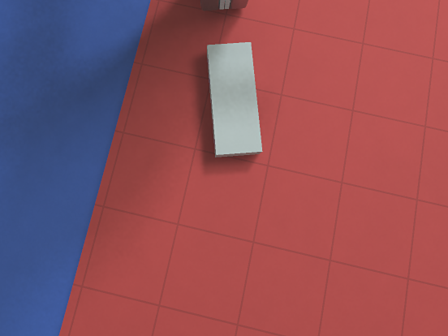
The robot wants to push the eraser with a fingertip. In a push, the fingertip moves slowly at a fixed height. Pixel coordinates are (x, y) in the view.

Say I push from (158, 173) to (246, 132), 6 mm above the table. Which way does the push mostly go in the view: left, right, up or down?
right

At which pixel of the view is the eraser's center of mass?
(233, 99)

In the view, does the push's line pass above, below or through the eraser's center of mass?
Below it

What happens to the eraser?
It slides, and turns counterclockwise by about 45° (seen from above).
